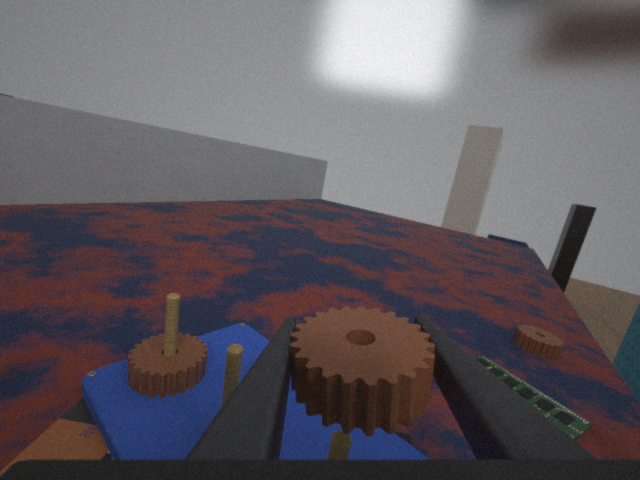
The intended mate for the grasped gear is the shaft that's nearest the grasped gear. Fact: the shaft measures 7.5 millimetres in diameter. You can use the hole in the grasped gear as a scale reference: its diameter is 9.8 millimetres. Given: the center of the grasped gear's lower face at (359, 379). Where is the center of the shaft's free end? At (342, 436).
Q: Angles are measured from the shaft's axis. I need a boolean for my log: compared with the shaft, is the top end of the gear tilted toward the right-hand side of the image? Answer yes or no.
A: no
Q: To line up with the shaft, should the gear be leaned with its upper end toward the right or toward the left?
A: Its upper end should be leaned toward the right.
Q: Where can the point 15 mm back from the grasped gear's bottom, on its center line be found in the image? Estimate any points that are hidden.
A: (360, 339)
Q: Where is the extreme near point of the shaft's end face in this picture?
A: (340, 442)
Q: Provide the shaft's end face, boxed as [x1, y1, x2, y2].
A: [335, 430, 349, 442]
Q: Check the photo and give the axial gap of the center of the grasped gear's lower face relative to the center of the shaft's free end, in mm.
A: 24.6 mm
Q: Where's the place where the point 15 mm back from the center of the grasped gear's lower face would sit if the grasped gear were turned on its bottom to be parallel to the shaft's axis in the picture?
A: (368, 340)
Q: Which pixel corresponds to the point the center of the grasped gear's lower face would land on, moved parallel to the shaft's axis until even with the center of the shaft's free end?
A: (345, 437)
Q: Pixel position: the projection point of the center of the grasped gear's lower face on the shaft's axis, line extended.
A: (355, 378)
